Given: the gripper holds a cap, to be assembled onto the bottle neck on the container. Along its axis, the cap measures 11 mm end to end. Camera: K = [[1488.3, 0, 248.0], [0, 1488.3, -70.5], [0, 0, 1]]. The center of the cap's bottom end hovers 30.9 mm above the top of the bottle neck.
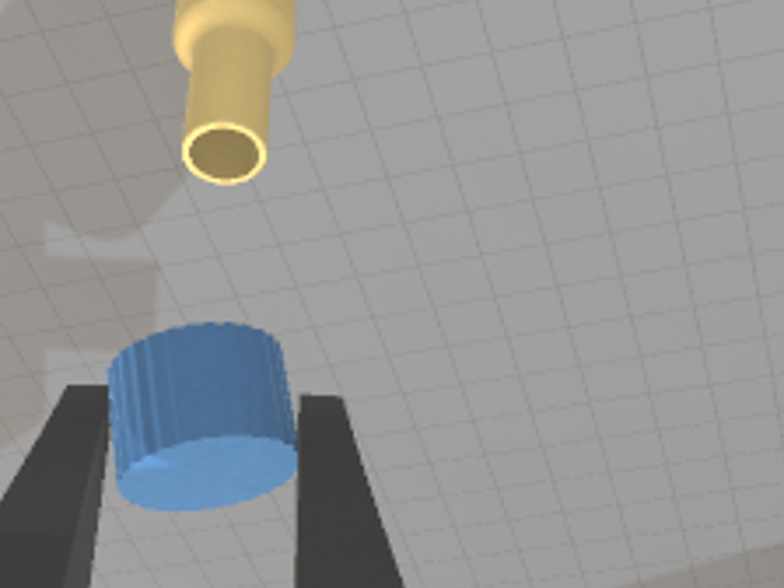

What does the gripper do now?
Tilt the cap's rear end 12° left and 13° towards the camera, pivoting on its leading end. Move the cap 1.2 mm right and 0.9 mm away from the camera. Then slide it straight on.

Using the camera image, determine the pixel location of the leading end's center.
(194, 364)

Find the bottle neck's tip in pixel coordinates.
(224, 154)

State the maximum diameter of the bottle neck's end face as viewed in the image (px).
86 px

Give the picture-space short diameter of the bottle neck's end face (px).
62 px

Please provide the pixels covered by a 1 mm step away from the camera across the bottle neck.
6.2

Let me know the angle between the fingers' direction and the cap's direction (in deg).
25°

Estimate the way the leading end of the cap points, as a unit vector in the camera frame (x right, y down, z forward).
[-0.15, -0.74, 0.65]

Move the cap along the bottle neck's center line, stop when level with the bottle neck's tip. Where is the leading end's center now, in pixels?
(214, 148)

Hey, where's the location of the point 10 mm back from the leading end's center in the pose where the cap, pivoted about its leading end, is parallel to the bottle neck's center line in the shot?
(187, 451)
